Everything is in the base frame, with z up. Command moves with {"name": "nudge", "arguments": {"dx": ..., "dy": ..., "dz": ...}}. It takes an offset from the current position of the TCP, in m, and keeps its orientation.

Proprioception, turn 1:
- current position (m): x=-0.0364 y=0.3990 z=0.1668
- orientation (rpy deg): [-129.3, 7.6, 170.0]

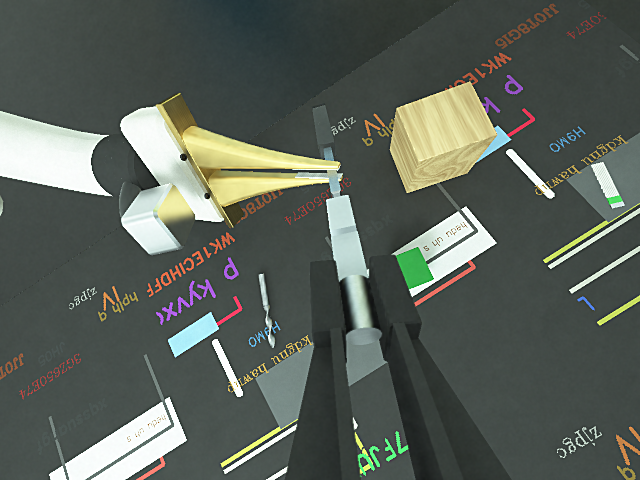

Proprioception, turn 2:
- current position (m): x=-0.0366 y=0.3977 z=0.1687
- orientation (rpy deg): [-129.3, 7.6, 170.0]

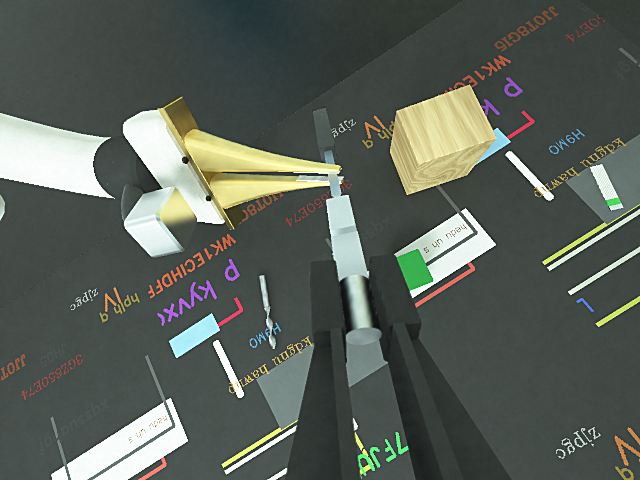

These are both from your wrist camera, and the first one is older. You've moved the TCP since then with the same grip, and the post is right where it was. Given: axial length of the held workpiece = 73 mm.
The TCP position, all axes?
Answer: x=-0.0366 y=0.3977 z=0.1687
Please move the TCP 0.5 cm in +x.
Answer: {"name": "nudge", "arguments": {"dx": 0.0050, "dy": 0.0000, "dz": 0.0000}}
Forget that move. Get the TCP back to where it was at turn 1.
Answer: {"name": "nudge", "arguments": {"dx": 0.0002, "dy": 0.0013, "dz": -0.0019}}
